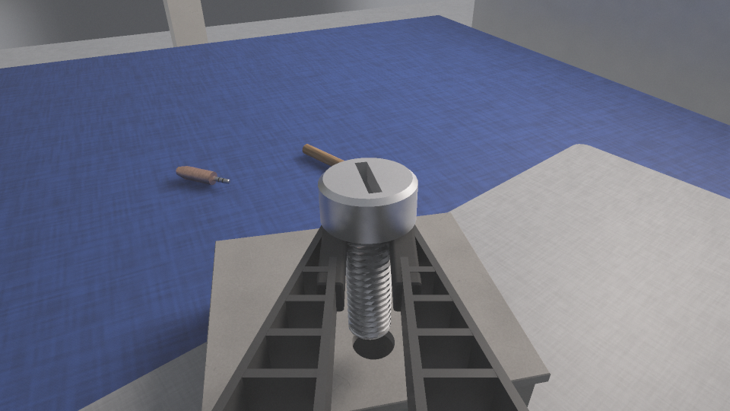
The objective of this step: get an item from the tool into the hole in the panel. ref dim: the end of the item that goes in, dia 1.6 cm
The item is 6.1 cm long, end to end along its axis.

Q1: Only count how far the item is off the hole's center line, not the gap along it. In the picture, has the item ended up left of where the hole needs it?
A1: Yes
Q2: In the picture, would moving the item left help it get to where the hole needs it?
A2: No
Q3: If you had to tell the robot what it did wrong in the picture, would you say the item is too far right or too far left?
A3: I'd say it's too far left.
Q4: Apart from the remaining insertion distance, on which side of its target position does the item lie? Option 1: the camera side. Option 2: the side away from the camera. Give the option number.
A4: 1
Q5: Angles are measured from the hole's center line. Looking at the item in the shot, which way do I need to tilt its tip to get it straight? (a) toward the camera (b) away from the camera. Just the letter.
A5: b
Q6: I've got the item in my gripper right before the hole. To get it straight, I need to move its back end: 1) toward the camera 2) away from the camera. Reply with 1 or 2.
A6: 1
